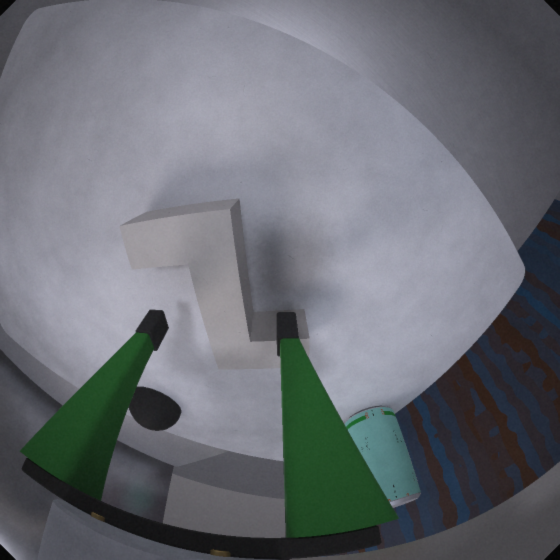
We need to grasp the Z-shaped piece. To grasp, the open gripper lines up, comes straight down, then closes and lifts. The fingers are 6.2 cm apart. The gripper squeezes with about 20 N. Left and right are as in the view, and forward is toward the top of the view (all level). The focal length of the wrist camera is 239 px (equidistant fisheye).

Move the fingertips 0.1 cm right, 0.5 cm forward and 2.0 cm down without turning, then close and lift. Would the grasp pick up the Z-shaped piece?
Yes.

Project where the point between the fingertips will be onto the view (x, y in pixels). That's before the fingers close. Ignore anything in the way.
(225, 293)

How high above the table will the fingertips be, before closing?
1.8 cm

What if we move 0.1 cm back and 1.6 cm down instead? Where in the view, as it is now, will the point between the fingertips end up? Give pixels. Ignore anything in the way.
(223, 306)
